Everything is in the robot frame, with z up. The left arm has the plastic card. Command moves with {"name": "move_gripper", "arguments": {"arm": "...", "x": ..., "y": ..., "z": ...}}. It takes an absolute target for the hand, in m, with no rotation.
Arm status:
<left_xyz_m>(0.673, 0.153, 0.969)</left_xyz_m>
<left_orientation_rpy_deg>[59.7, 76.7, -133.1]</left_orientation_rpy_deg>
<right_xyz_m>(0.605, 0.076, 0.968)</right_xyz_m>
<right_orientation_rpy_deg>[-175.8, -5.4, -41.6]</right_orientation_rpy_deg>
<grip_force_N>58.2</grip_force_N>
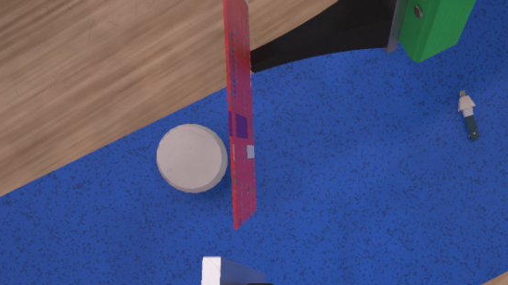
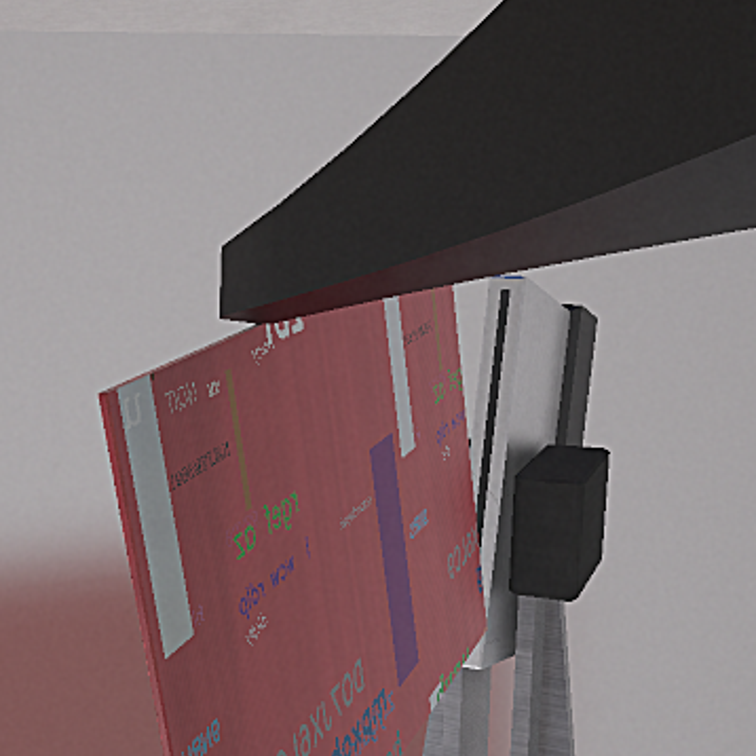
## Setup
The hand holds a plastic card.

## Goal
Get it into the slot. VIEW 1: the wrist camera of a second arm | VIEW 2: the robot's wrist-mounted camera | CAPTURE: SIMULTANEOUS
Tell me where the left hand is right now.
(0.673, 0.153, 0.969)

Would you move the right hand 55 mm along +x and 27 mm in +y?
{"name": "move_gripper", "arguments": {"arm": "right", "x": 0.660, "y": 0.103, "z": 0.968}}

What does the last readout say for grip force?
58.2 N
